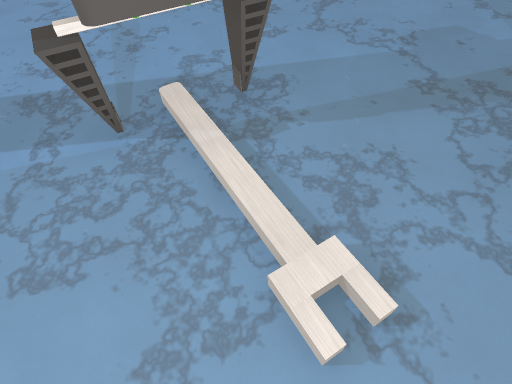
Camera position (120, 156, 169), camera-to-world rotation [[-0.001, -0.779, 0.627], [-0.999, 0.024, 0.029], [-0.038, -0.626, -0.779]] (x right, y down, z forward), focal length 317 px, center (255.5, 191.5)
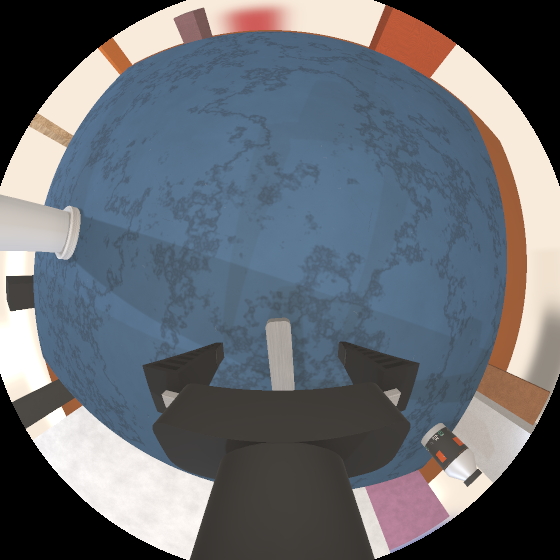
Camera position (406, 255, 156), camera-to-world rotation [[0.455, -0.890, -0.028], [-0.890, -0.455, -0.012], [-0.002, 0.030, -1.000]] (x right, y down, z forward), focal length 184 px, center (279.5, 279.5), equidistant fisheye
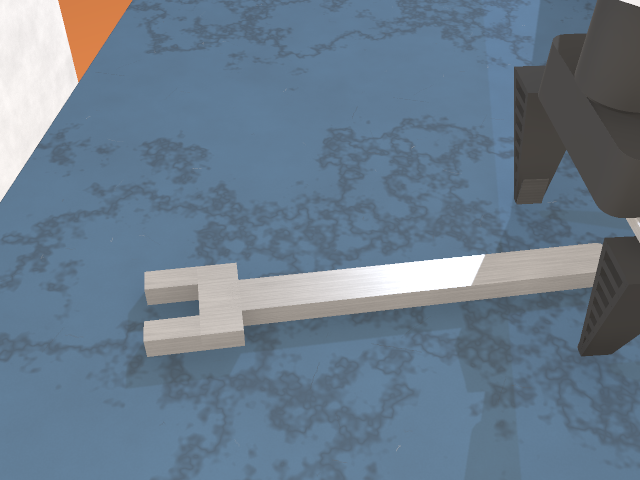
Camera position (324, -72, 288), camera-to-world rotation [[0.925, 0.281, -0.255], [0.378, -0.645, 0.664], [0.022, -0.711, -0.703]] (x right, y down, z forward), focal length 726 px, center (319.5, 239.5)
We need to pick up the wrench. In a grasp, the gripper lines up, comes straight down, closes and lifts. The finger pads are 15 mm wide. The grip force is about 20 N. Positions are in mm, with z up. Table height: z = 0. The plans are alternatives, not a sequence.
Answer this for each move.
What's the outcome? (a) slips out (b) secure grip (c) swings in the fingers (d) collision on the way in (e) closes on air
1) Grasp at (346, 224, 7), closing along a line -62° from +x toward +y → c
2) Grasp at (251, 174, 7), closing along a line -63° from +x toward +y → b
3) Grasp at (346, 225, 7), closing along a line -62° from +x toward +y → c
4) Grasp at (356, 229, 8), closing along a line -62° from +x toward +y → c
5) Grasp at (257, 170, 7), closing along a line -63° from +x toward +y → b
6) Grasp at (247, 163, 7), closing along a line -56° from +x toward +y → b
